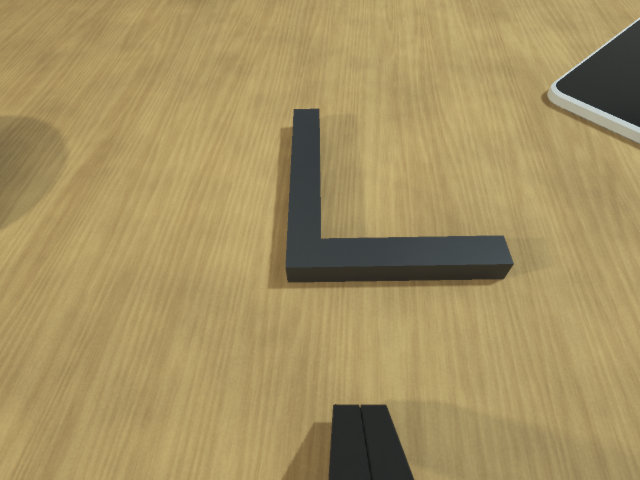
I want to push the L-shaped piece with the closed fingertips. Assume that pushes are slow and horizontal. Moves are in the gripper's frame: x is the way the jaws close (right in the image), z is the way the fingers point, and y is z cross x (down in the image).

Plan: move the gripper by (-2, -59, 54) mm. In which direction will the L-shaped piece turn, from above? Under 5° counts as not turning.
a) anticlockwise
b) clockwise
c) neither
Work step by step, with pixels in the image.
The push goes from (359, 422) to (347, 228).
In the image, it goes mostly up.
The center of mass is at (346, 212).
The push's line passes through the center of mass.
Pushing up, through the center of mass, slides it with almost no turn.
Answer: c
